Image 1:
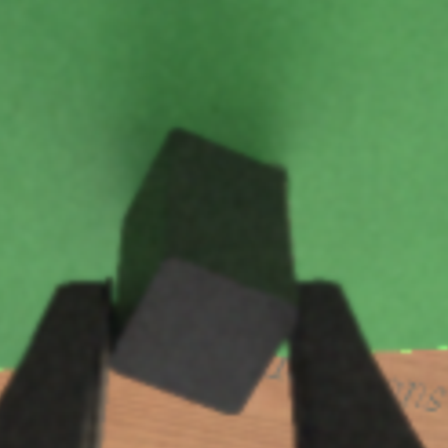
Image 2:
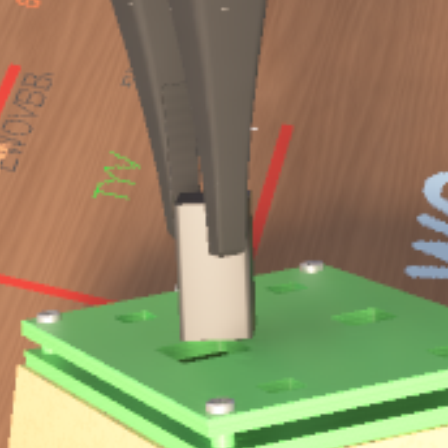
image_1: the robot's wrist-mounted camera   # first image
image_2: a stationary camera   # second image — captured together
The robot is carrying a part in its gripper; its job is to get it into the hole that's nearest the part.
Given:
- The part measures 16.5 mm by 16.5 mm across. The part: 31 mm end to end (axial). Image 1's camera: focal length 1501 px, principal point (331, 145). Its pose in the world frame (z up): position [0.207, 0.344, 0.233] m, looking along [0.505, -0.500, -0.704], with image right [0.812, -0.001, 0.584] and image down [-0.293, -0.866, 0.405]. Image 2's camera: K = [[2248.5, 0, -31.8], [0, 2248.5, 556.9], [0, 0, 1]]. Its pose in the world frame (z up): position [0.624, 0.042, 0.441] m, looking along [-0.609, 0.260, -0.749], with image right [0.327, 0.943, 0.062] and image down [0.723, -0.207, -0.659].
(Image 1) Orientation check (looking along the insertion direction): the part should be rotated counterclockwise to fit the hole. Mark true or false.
True

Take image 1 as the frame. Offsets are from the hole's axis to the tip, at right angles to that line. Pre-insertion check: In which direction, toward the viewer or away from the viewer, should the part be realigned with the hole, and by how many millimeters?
Away from the viewer, 5 mm

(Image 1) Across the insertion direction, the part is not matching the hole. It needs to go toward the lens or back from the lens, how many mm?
Back from the lens, 5 mm.

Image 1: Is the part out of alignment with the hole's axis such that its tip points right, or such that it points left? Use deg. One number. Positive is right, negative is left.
0

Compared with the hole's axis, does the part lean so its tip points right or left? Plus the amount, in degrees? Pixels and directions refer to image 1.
0 deg

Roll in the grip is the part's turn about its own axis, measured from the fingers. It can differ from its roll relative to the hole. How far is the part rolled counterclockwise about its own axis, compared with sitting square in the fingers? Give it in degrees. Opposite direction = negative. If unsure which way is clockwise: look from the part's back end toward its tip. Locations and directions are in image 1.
-26

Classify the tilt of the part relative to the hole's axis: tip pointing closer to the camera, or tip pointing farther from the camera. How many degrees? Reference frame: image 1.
2 deg farther

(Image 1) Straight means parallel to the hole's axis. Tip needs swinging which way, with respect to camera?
Toward the camera.
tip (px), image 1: (203, 200)
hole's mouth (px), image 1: (222, 221)
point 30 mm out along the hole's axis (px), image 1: (226, 363)
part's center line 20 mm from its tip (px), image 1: (203, 284)
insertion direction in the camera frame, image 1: [-0.08, -0.50, 0.86]
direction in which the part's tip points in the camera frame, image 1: [-0.07, -0.46, 0.88]
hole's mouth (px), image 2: (203, 349)
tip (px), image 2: (218, 332)
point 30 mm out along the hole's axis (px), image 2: (192, 220)
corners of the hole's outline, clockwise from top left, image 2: (152, 348), (222, 335), (254, 349), (183, 363)
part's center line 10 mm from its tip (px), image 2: (216, 289)
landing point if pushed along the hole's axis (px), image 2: (219, 343)
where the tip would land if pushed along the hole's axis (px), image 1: (203, 189)

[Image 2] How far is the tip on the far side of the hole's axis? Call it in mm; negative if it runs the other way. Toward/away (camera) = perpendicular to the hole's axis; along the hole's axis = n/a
4

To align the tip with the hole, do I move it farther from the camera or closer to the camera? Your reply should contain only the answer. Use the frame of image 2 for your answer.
closer
